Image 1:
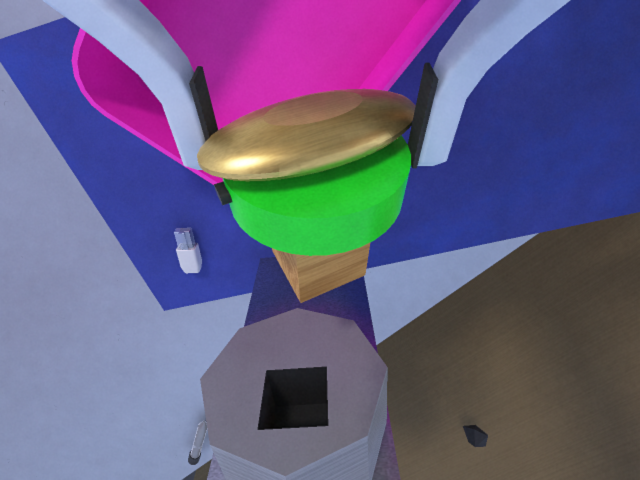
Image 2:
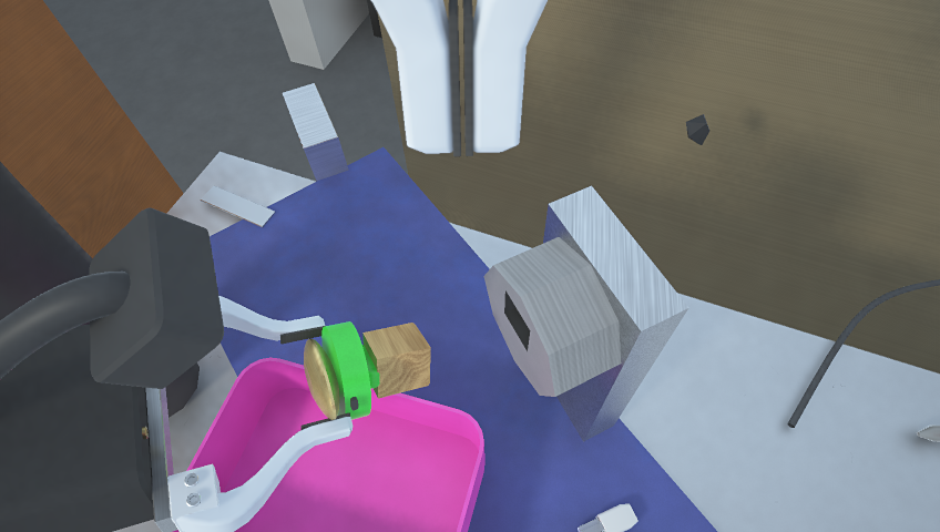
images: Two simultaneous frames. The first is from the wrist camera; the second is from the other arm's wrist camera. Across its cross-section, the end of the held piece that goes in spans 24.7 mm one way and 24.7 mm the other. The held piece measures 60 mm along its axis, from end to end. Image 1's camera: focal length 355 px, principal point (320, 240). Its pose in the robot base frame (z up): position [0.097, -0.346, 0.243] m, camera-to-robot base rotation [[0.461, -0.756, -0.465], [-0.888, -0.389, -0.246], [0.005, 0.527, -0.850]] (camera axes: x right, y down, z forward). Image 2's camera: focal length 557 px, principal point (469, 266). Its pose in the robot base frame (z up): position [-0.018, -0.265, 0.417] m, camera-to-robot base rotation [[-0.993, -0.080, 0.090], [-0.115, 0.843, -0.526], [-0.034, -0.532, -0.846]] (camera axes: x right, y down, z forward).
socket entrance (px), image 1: (294, 395)
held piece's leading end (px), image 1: (317, 264)
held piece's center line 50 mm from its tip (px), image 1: (315, 144)
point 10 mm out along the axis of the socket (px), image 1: (291, 379)
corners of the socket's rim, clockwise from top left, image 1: (266, 370), (326, 366), (328, 426), (257, 430)
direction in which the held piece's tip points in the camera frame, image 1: [0.01, 0.66, 0.75]
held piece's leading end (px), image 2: (422, 353)
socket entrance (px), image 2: (516, 321)
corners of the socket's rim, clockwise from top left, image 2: (505, 289), (530, 330), (527, 352), (504, 313)
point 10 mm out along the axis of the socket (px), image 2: (499, 329)
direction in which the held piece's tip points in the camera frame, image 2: [0.90, -0.15, 0.41]
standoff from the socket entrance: 50 mm
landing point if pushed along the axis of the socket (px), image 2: (503, 315)
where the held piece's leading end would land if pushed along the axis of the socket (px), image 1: (328, 357)
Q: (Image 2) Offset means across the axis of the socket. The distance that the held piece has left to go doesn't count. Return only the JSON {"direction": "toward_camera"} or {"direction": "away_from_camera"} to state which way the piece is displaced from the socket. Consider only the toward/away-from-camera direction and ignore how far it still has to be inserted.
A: {"direction": "away_from_camera"}
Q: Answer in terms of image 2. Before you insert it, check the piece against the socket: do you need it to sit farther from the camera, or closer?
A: Closer
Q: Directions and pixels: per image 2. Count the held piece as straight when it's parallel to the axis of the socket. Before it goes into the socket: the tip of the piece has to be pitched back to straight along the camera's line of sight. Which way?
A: Toward the lens
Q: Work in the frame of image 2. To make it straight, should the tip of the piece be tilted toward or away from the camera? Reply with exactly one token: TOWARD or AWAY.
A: TOWARD
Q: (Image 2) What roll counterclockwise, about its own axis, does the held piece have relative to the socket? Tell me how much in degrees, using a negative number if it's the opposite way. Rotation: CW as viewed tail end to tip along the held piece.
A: 26
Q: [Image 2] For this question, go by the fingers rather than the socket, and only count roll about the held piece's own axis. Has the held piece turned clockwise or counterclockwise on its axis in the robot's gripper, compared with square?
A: counterclockwise
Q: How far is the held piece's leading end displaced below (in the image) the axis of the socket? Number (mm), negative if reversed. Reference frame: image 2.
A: -6
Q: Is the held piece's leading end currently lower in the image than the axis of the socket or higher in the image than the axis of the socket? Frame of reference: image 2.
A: higher
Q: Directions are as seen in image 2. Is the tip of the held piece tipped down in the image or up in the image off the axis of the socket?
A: down
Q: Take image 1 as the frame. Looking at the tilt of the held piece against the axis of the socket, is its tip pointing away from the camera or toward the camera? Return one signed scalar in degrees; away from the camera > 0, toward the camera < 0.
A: 17
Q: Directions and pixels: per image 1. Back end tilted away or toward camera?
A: toward
